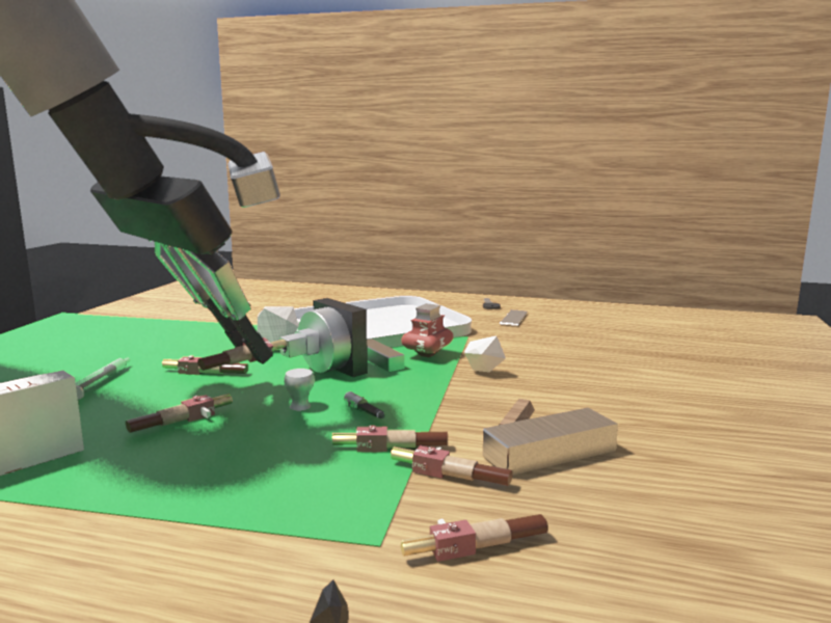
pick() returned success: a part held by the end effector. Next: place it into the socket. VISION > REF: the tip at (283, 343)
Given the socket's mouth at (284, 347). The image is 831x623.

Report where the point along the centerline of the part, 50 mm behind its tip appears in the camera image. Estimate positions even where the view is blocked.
(231, 356)

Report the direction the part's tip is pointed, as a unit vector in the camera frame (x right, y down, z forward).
[0.68, -0.17, 0.72]

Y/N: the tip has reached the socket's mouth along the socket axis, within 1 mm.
Yes

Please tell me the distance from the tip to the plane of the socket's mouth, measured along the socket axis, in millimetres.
0 mm

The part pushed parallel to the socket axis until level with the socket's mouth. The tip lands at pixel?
(284, 343)

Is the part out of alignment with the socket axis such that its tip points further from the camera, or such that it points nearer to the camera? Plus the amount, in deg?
Further, 5 deg

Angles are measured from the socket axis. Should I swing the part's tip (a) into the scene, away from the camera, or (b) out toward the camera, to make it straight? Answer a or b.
b

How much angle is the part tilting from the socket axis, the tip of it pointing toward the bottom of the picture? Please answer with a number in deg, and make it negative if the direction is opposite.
-1

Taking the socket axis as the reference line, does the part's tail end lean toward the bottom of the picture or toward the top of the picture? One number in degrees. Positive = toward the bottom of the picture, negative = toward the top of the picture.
1

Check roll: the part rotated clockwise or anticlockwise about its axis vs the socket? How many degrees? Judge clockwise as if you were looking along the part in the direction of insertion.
Unclear from this view: somewhere between 59 deg clockwise and 8 deg clockwise. I'd look again from closer, or from another side.
